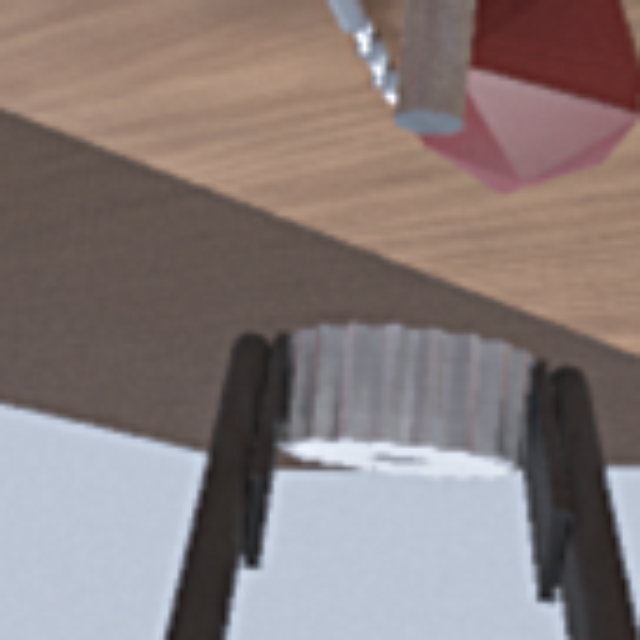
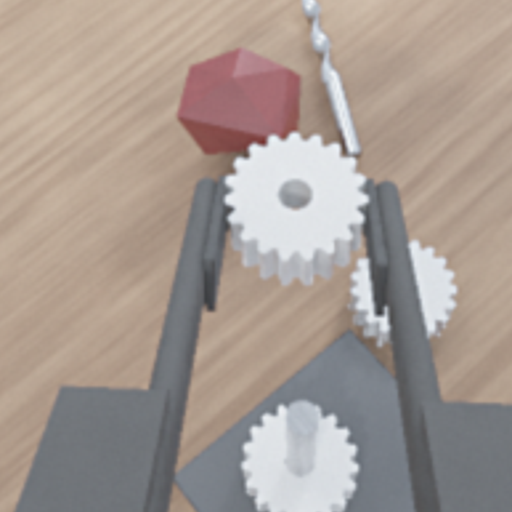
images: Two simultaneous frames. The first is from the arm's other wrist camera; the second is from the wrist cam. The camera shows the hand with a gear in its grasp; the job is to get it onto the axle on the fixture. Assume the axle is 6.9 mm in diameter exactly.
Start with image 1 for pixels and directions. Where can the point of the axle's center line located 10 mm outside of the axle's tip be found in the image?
[418, 221]
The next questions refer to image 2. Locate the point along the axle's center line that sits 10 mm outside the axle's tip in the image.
[302, 405]
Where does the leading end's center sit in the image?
[295, 222]
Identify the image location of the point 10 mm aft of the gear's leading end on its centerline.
[295, 201]
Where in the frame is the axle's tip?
[302, 417]
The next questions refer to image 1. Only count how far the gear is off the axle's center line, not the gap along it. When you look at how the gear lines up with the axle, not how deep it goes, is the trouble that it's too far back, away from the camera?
Yes
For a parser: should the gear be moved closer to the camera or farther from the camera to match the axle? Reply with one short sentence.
It should be moved closer to the camera.
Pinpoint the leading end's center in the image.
[410, 350]
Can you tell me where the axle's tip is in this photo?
[428, 123]
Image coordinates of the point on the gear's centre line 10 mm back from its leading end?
[402, 434]
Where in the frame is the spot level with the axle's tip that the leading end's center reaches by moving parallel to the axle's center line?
[422, 226]
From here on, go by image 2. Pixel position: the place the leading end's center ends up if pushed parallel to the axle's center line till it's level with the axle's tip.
[294, 251]
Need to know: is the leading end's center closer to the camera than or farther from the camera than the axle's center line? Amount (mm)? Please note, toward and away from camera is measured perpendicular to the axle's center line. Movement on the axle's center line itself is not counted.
37 mm farther
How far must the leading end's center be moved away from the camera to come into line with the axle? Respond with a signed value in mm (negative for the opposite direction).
-37
